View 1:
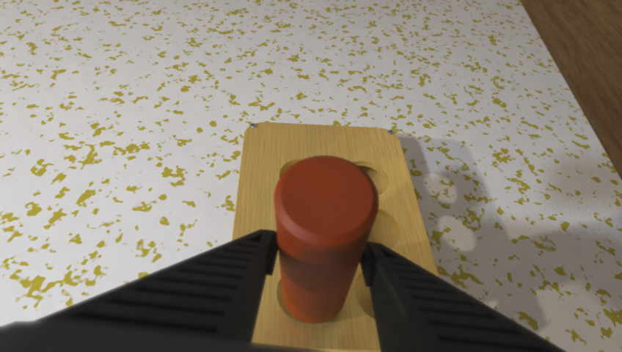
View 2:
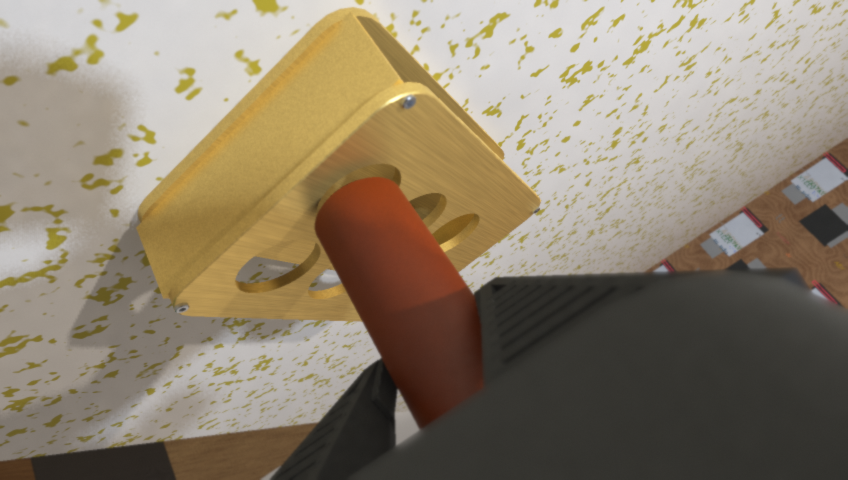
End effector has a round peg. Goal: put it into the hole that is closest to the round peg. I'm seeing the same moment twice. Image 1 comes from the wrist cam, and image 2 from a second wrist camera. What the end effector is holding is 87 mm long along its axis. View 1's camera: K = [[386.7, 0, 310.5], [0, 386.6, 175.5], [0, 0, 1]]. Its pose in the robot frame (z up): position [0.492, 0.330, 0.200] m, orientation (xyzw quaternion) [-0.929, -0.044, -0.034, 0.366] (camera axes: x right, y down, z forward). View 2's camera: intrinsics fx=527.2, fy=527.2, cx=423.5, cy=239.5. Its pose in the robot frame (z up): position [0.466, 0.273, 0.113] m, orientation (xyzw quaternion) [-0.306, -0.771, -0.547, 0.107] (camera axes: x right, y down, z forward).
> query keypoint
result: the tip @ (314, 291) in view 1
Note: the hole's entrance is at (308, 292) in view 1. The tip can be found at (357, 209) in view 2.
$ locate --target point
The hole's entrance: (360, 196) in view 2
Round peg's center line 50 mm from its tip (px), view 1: (319, 248)
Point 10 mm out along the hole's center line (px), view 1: (310, 282)
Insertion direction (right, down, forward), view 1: [-0.09, 0.68, 0.73]
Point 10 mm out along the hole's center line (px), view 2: (374, 221)
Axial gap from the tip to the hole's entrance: 3.8 mm
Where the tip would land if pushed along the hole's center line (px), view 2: (351, 200)
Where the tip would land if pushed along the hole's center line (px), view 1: (313, 295)
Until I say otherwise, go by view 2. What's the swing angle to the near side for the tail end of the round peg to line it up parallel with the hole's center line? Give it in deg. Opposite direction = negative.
-10
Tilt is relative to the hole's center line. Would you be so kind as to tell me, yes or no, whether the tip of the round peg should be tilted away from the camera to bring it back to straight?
No
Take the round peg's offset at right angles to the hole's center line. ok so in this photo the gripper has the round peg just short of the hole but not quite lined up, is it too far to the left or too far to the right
too far to the left
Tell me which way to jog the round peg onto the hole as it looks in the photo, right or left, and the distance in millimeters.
Right, 2.9 millimeters
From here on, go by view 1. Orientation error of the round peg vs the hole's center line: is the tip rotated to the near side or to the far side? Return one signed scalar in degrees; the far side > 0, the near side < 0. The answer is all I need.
9
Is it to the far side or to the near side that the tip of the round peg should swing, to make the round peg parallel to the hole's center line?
Near side
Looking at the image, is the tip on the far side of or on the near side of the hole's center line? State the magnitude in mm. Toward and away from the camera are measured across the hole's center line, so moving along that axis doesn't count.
Near side, 1.0 mm
